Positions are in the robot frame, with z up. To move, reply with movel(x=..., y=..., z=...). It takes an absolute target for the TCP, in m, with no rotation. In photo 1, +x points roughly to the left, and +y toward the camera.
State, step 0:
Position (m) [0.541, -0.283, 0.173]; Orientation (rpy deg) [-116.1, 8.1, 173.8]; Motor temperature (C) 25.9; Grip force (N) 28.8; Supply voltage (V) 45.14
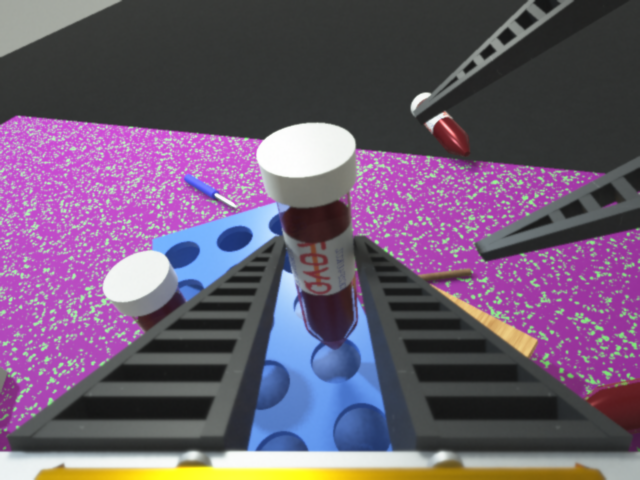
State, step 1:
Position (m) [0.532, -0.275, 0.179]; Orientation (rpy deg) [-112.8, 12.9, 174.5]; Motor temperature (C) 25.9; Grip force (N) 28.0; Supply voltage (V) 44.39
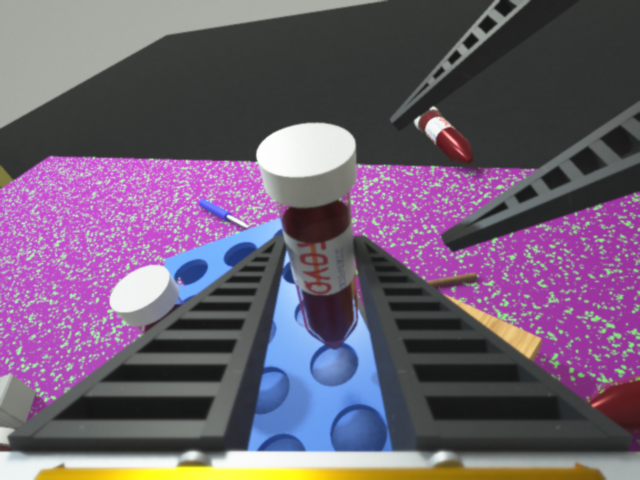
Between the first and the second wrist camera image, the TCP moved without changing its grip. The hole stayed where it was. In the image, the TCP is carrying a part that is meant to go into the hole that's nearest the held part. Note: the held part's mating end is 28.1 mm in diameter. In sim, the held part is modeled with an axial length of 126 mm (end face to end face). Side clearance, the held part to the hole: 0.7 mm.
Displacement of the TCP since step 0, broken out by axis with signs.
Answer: [-0.009, 0.008, 0.006]
